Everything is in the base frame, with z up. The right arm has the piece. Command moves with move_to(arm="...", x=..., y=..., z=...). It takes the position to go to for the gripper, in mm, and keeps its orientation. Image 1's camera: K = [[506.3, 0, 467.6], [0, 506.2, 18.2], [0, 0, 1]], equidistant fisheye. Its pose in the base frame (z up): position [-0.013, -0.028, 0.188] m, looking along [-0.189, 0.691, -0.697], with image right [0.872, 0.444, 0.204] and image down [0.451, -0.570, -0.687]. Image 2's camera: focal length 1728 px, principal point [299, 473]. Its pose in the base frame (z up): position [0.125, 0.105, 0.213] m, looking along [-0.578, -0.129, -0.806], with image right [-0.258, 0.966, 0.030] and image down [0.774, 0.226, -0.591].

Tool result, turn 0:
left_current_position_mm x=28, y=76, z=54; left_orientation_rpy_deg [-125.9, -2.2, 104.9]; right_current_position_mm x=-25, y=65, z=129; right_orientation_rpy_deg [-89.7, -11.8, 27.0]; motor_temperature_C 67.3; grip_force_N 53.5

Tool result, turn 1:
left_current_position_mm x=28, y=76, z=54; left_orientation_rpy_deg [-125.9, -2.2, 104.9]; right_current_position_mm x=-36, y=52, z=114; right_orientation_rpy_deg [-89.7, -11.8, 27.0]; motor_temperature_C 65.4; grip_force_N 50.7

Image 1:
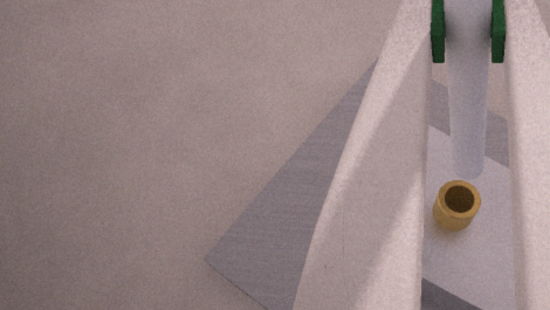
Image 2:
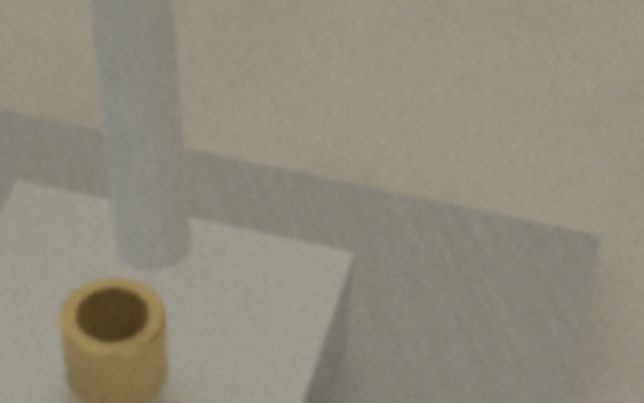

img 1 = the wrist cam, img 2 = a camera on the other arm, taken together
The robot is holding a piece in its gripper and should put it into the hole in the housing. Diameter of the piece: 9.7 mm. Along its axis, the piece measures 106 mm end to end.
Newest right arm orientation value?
[-89.7, -11.8, 27.0]
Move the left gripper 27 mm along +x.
move_to(arm="left", x=55, y=76, z=54)
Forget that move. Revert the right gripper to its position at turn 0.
move_to(arm="right", x=-25, y=65, z=129)
